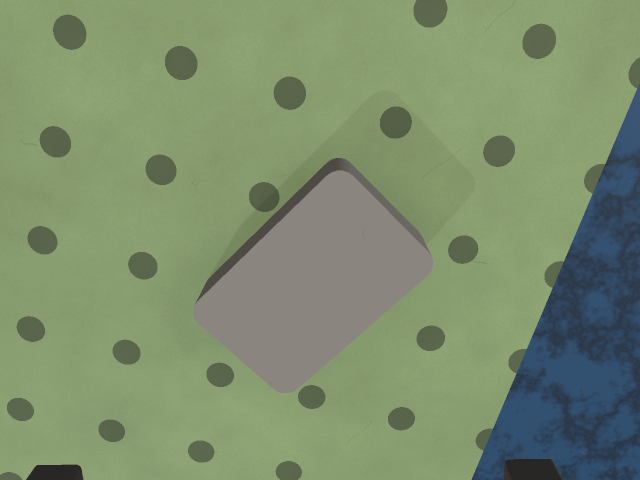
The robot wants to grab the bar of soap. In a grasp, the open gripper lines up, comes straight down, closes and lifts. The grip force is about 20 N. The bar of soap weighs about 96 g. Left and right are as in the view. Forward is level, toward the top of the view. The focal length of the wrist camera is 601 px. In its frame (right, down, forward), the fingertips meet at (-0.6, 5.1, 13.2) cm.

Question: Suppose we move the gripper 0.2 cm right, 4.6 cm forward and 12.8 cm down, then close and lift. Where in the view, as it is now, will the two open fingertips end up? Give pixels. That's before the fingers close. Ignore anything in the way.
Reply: (199, 162) and (429, 156)

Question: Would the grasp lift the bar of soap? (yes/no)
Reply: no
